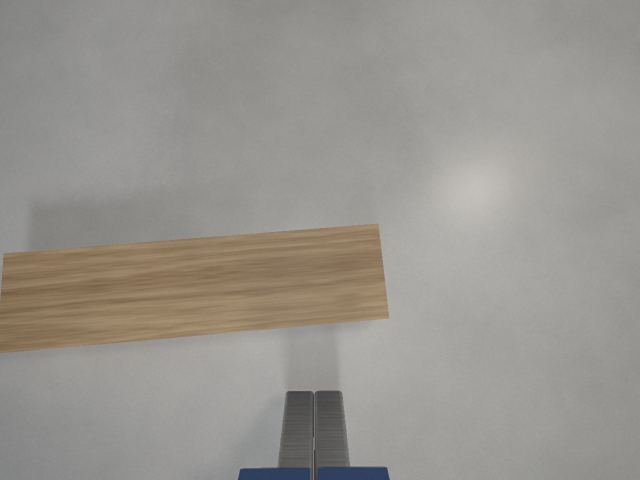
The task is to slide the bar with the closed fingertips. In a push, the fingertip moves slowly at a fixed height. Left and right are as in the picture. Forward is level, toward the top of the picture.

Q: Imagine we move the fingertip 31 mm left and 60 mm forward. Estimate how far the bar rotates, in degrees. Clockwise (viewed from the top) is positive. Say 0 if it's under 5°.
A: -23

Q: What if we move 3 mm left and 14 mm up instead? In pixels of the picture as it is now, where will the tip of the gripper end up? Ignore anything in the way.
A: (304, 419)
